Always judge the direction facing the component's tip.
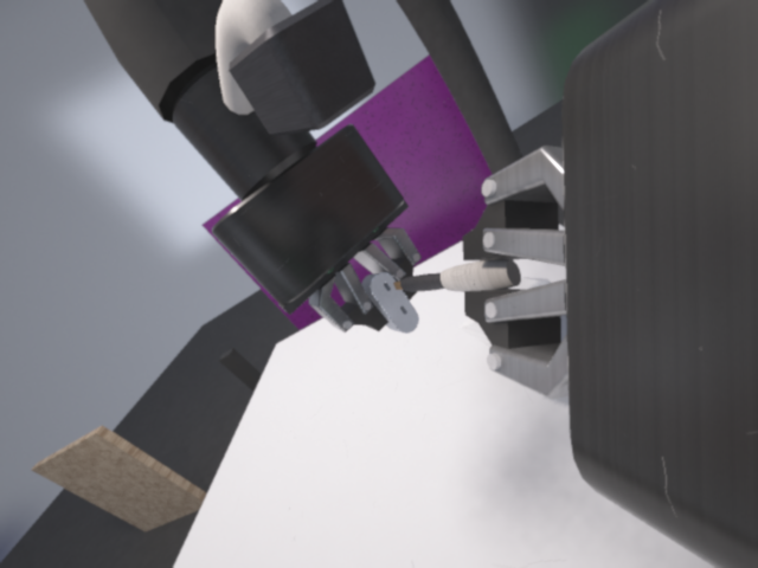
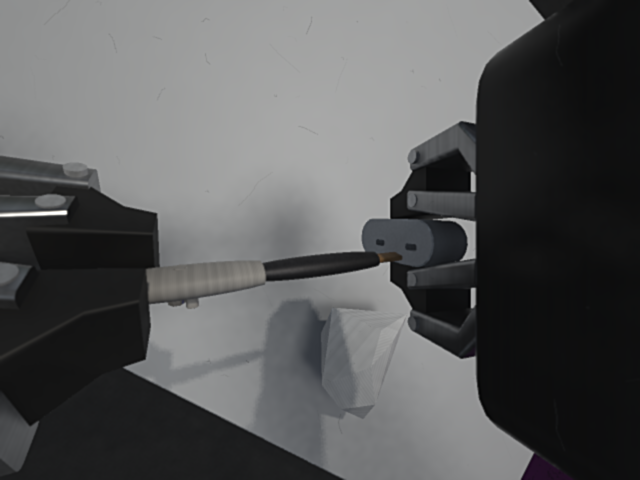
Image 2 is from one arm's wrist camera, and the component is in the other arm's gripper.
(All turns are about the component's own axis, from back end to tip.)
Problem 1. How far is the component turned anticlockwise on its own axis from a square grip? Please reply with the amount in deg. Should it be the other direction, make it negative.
-22
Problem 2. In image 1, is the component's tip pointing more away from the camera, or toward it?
Away
